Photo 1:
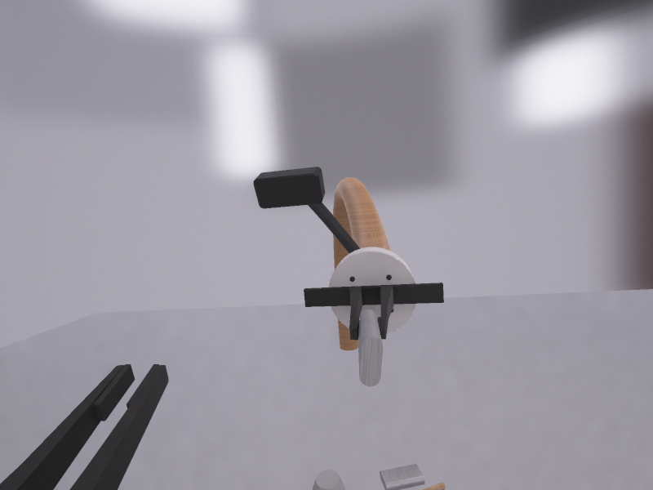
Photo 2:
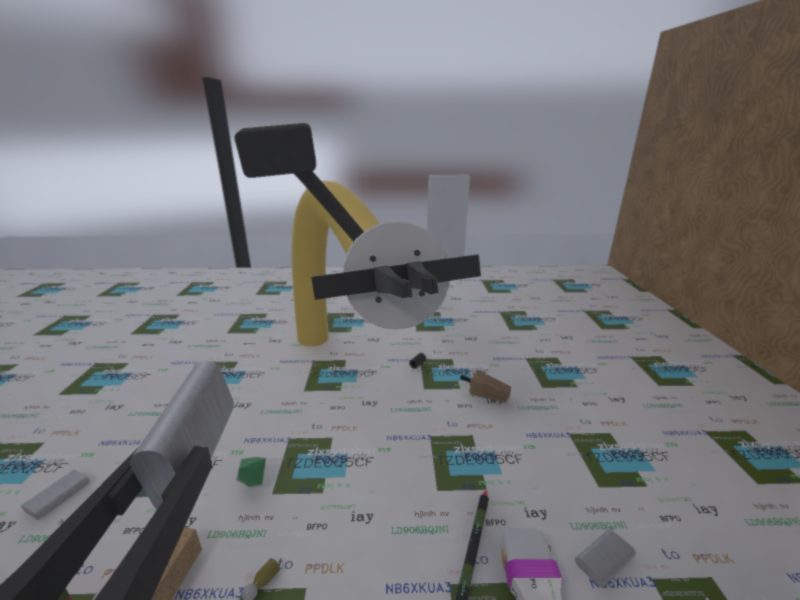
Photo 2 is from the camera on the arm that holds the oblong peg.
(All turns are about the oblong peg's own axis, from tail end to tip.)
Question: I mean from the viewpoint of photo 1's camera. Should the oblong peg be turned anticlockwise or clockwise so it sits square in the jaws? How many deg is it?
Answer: 8 degrees anticlockwise
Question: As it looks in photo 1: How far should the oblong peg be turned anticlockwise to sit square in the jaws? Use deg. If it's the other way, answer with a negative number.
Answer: 8
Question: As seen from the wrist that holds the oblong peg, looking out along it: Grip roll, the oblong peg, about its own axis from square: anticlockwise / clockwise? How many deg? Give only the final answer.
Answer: 8 degrees anticlockwise
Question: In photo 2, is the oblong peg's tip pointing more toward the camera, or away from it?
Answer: Away
